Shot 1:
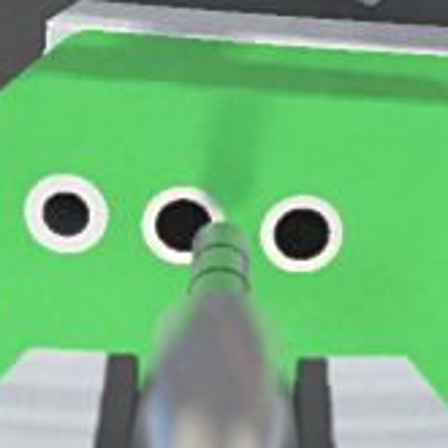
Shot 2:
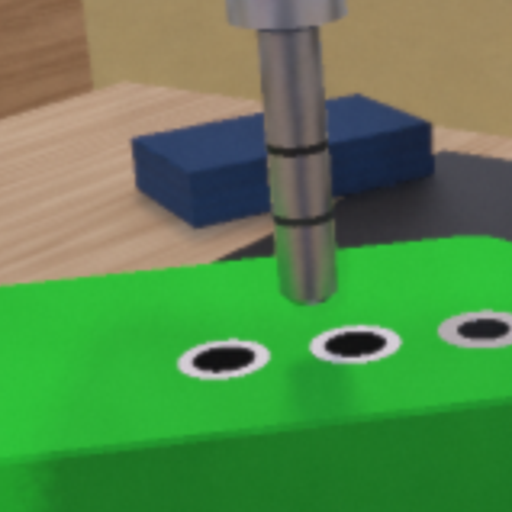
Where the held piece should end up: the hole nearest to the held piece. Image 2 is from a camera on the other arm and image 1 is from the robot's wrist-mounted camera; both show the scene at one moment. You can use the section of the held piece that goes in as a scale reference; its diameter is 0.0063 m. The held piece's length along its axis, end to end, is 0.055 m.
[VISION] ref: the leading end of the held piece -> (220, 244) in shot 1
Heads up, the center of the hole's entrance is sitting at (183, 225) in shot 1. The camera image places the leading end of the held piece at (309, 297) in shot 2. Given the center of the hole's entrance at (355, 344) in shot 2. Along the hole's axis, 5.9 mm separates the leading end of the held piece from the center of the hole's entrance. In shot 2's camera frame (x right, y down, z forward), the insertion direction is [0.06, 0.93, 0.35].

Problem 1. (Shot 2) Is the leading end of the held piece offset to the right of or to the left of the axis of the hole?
left

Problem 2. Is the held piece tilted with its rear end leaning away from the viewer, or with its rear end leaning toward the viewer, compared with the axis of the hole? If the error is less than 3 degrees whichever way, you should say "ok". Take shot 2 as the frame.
ok

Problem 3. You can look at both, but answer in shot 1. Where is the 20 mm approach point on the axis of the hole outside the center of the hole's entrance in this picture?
(175, 283)

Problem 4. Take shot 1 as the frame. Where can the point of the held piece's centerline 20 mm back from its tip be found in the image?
(218, 309)

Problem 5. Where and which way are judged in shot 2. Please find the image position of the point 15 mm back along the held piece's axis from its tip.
(298, 162)

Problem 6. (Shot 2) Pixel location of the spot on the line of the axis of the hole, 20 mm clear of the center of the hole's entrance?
(343, 166)

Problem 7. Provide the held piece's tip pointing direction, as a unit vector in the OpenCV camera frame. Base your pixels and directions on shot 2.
[0.06, 0.93, 0.35]

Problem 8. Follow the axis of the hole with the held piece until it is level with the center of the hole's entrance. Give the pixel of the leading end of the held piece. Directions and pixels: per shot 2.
(313, 348)

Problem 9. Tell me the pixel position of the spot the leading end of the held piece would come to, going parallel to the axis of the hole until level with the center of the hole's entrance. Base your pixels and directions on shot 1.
(221, 229)
